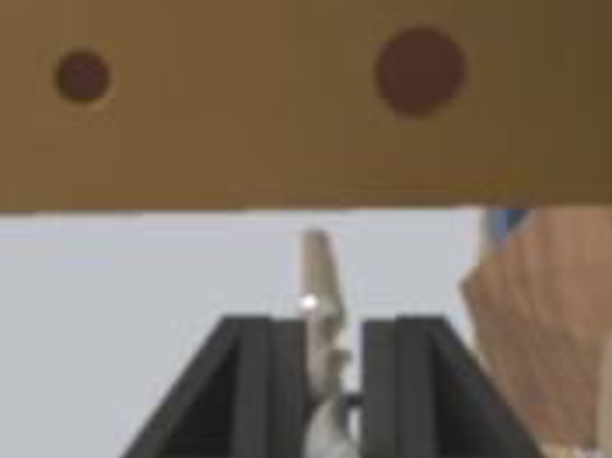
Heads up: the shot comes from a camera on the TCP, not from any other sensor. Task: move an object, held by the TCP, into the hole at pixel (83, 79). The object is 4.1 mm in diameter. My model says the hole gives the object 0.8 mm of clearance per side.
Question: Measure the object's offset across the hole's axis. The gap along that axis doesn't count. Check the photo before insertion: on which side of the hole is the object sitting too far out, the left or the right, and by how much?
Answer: The right, 23.4 mm

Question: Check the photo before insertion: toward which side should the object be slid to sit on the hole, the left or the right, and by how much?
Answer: The left, 23.4 mm

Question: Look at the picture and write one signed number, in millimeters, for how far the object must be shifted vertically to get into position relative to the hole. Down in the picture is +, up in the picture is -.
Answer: -16.8 mm

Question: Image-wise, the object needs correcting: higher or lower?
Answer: Higher

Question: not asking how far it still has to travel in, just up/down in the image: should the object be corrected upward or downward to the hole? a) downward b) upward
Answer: b

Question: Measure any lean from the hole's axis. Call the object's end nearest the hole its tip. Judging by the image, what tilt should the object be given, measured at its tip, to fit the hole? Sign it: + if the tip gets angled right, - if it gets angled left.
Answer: 2°

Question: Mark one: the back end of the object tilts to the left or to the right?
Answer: right

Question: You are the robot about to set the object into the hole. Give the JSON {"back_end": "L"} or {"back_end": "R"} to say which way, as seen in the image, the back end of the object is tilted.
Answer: {"back_end": "R"}

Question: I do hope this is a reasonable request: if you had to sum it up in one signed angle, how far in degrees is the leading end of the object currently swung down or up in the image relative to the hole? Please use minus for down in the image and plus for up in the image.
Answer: -3°
